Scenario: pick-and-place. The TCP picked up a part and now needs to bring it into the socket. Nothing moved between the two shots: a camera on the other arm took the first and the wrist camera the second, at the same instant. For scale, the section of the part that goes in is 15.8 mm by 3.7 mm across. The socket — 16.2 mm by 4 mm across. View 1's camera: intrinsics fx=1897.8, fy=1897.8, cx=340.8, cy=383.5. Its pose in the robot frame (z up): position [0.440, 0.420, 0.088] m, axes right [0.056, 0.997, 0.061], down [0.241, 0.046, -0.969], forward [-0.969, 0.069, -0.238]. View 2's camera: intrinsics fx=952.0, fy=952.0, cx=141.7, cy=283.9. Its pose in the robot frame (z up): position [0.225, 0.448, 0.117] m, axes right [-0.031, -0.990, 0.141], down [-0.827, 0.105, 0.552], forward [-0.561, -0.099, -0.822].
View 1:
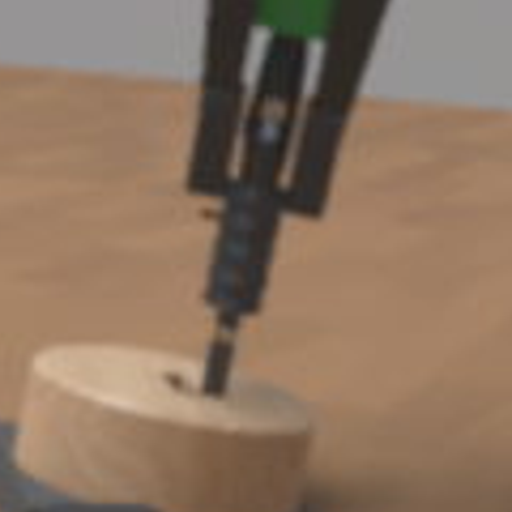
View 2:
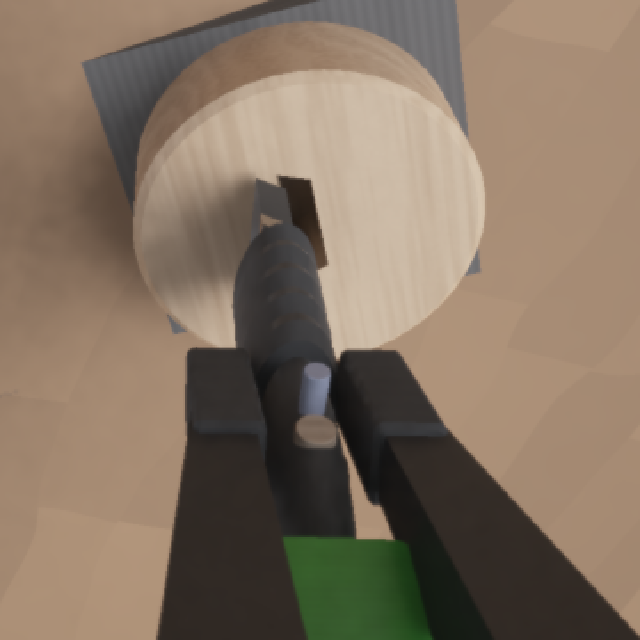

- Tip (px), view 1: (213, 388)
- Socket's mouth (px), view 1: (181, 385)
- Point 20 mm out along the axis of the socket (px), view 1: (209, 255)
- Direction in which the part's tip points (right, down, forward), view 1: [-0.22, 0.96, 0.17]
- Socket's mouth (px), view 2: (304, 226)
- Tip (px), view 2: (265, 230)
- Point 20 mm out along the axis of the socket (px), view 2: (325, 329)
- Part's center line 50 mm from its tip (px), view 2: (314, 575)
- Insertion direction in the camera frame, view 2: [0.02, -0.60, 0.80]
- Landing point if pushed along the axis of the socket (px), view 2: (265, 228)
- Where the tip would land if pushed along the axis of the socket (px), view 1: (212, 391)
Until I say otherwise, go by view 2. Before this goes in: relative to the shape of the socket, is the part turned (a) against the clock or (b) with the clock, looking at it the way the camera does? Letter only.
b
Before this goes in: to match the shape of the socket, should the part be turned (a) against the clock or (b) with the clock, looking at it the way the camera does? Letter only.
a
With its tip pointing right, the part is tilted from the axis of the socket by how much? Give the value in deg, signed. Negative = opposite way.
0
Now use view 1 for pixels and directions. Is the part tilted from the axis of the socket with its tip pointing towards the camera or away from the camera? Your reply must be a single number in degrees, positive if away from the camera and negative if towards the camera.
-1
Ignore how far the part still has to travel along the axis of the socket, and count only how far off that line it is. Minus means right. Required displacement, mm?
4.8 mm
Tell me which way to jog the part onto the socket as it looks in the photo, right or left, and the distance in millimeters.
Left, 4.8 millimeters
